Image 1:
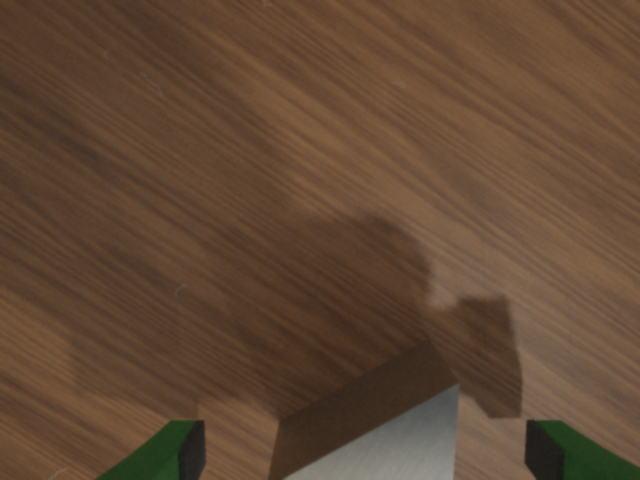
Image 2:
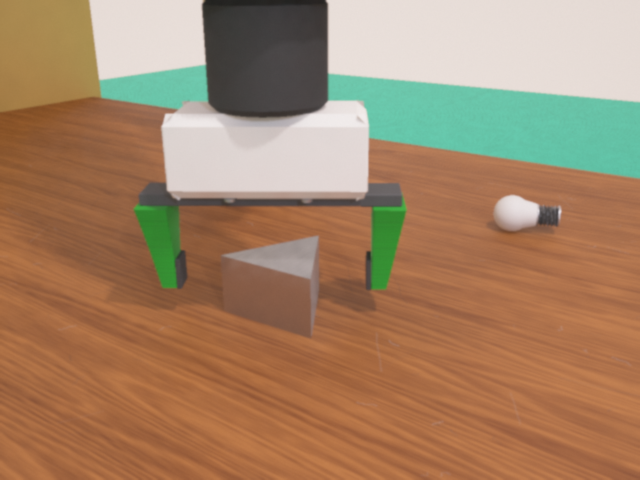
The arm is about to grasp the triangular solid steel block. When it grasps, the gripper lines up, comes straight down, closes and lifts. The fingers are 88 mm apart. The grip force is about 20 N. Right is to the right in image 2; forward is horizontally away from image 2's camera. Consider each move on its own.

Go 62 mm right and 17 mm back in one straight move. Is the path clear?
No.

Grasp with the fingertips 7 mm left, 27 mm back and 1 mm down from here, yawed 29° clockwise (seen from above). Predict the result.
The fingers miss it, and close on air.

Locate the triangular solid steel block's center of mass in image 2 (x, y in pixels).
[284, 284]

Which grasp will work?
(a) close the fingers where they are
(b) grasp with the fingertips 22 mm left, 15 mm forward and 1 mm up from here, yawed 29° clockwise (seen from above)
(a)

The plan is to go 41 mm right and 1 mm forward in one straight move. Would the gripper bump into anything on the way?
Yes.

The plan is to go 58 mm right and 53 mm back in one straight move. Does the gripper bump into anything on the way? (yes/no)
no

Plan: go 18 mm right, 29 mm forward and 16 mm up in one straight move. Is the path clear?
Yes.
